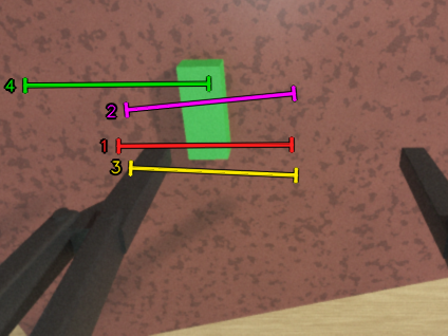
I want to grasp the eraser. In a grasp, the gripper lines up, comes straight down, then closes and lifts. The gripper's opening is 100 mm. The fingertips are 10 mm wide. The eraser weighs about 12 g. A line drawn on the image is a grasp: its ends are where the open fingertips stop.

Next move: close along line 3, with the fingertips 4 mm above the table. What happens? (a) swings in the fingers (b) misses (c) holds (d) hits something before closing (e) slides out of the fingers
b
